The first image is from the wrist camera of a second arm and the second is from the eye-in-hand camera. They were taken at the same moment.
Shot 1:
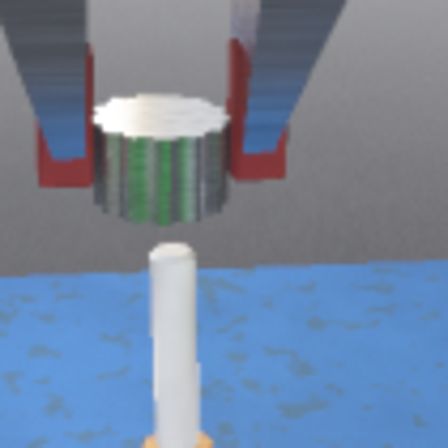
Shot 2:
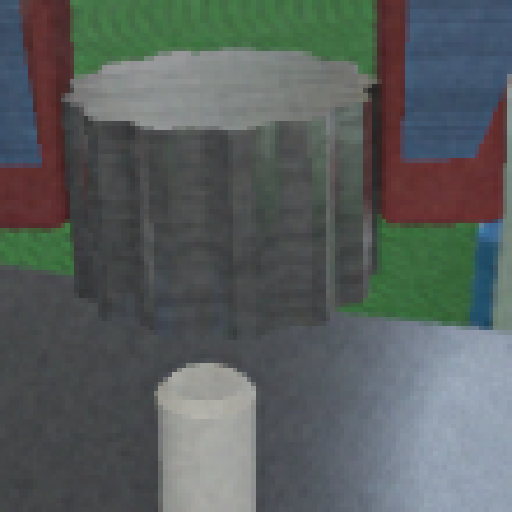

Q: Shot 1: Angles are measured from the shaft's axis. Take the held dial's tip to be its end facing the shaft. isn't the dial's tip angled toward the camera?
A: no
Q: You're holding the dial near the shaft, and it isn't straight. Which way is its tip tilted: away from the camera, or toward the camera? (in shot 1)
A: away
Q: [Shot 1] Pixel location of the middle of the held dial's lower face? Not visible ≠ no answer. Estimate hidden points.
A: (160, 198)
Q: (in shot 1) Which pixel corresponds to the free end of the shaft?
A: (172, 249)
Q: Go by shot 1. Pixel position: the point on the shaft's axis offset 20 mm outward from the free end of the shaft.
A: (169, 151)
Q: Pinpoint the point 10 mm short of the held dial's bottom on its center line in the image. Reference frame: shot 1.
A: (161, 148)
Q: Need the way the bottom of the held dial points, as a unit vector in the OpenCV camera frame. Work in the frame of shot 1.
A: [-0.03, 0.93, 0.36]
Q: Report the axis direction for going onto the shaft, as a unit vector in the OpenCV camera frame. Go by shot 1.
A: [0.01, 0.94, 0.33]
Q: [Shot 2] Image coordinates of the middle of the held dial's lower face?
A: (226, 273)
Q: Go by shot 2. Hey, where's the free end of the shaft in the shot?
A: (205, 382)
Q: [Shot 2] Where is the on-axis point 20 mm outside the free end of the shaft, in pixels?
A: (202, 169)
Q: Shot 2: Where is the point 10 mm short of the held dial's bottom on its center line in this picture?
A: (221, 160)
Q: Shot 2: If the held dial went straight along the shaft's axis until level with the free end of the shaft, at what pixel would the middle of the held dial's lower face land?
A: (227, 383)
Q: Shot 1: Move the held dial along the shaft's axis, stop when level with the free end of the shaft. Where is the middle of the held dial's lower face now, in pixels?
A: (162, 250)
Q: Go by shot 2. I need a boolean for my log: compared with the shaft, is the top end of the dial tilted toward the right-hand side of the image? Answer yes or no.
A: no
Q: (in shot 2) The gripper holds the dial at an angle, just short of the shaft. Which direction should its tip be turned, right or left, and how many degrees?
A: Left, 2 degrees
